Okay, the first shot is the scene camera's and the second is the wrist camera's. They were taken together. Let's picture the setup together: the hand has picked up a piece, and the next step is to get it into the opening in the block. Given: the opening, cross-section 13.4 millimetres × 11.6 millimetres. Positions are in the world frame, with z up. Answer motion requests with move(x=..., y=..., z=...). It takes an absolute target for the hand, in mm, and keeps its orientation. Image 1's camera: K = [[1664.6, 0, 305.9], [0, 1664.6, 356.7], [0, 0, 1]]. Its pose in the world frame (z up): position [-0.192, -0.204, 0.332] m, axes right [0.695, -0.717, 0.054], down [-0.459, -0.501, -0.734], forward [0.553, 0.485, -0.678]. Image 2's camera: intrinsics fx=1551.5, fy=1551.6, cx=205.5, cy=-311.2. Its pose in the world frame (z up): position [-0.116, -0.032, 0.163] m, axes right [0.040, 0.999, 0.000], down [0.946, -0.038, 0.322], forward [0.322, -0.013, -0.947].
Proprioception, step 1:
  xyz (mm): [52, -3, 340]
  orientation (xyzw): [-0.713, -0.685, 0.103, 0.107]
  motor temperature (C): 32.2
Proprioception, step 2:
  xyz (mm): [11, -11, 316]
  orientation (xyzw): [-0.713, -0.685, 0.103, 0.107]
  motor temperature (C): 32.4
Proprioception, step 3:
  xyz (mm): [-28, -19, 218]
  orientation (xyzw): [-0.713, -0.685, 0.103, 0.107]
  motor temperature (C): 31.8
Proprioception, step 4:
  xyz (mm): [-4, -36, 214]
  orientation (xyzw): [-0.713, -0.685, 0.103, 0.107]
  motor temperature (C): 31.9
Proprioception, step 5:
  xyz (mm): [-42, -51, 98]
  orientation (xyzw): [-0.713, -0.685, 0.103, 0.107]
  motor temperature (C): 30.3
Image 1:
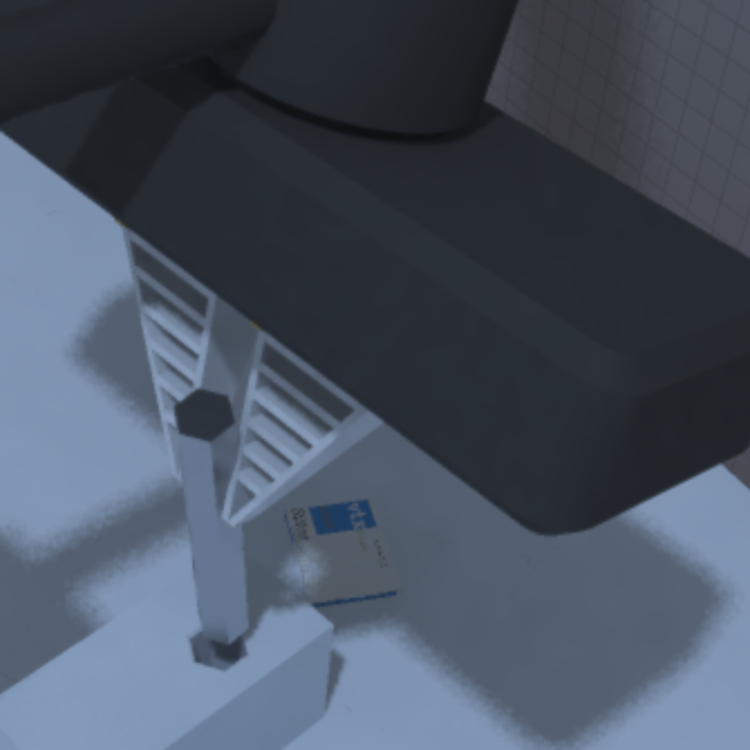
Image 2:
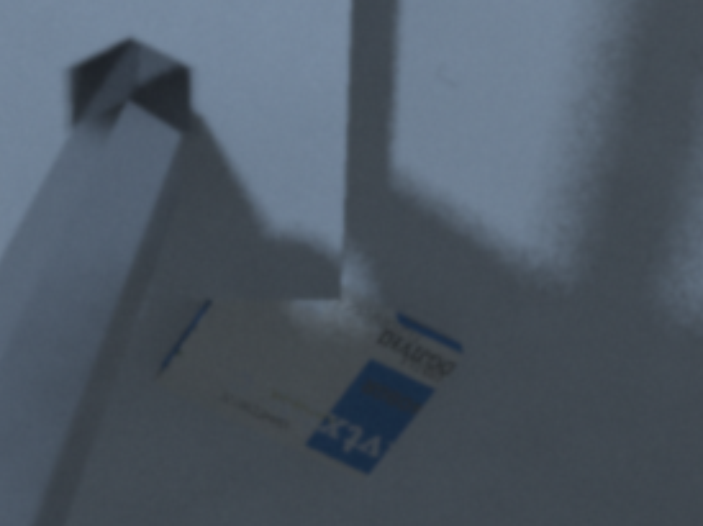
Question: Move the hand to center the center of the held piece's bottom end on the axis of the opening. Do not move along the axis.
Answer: move(x=-43, y=-51, z=98)
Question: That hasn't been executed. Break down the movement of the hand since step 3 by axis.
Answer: [-14, -32, -120]
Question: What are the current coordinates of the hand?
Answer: [-42, -51, 98]
